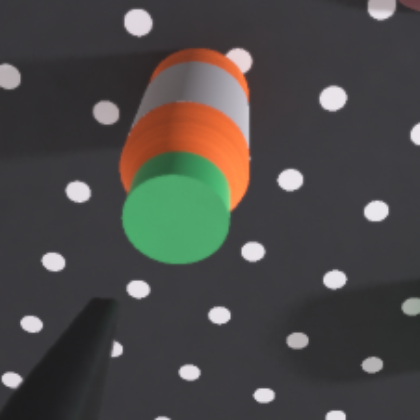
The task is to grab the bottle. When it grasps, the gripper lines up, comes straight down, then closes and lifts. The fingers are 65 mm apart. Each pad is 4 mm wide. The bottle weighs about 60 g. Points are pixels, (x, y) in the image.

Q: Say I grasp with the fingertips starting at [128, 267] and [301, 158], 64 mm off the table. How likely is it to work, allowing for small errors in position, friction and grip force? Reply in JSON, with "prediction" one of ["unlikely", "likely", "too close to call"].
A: {"prediction": "too close to call"}
